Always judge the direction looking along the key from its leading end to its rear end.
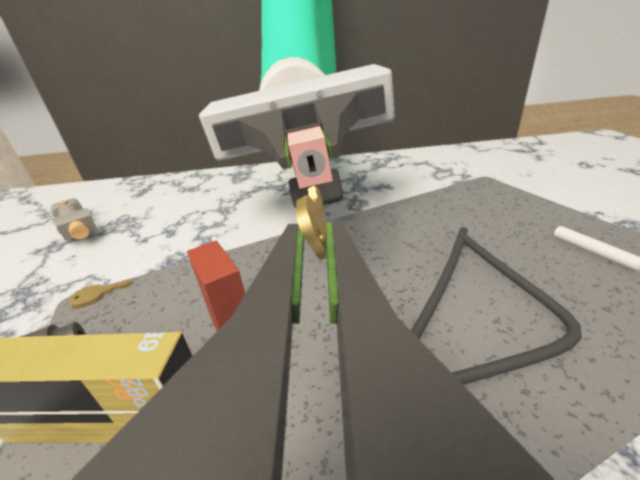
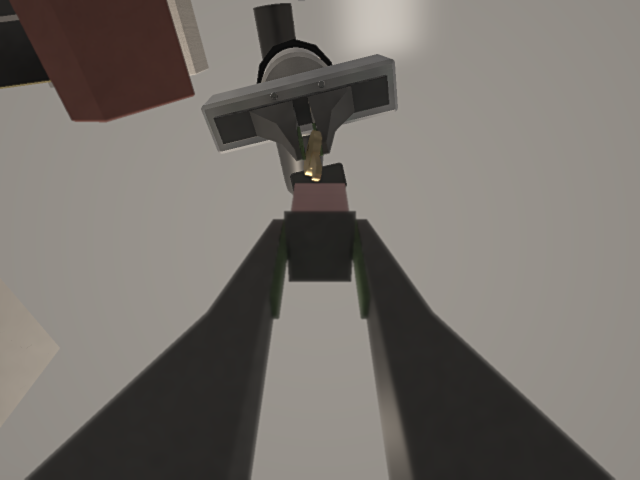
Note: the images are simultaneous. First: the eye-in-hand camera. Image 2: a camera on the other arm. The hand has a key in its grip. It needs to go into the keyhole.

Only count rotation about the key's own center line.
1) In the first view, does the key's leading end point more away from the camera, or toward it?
Away
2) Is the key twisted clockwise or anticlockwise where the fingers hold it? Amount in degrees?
Clockwise, 26.6 degrees
